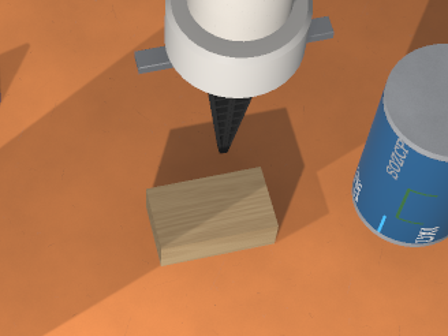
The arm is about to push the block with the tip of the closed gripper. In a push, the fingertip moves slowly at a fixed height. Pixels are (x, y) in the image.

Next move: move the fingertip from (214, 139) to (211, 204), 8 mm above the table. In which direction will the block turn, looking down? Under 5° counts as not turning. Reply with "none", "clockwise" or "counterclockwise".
none
